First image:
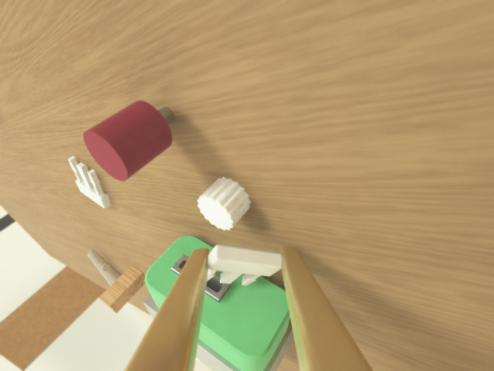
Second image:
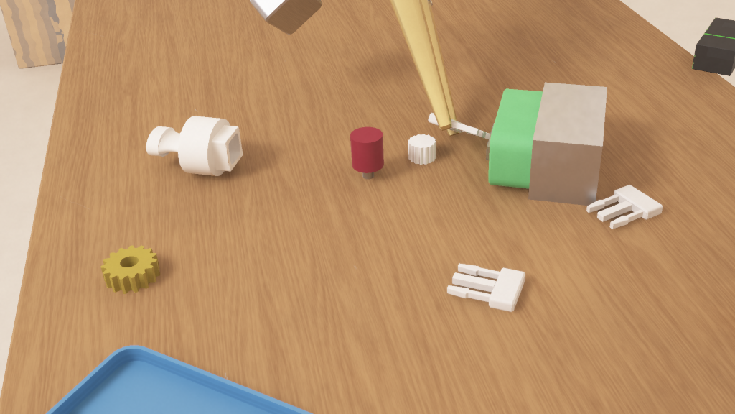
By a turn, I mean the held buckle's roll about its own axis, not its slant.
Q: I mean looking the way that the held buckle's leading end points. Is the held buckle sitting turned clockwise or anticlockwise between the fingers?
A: Clockwise
